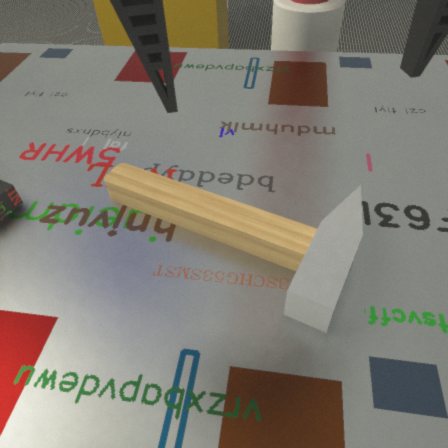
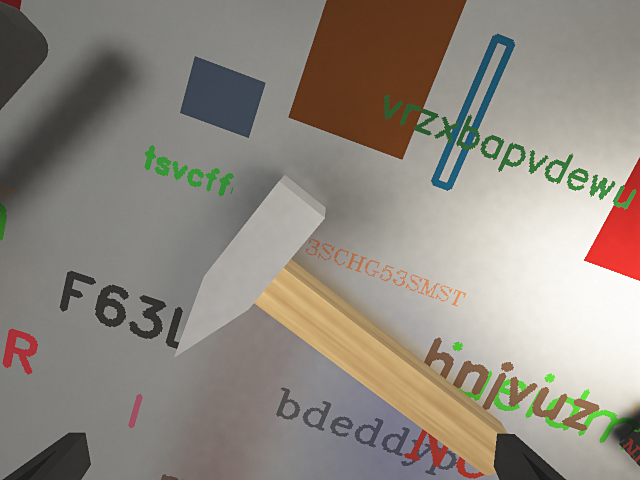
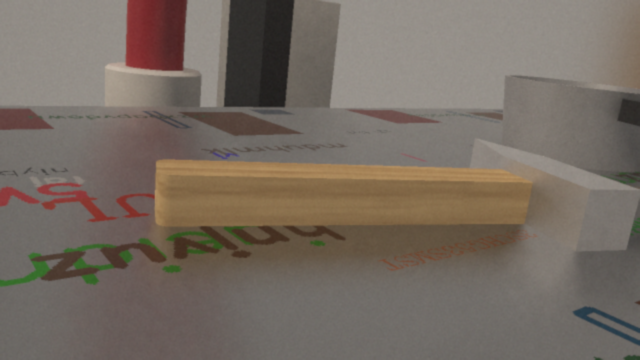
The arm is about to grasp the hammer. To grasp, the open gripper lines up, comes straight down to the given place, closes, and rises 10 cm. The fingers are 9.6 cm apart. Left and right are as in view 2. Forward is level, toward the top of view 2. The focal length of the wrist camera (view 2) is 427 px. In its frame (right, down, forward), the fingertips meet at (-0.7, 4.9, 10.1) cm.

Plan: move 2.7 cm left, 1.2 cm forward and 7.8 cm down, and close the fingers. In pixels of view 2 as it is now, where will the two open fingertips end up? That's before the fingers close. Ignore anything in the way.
(123, 285) and (357, 284)

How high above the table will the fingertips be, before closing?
3.4 cm

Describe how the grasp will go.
The fingers miss it, and close on air.
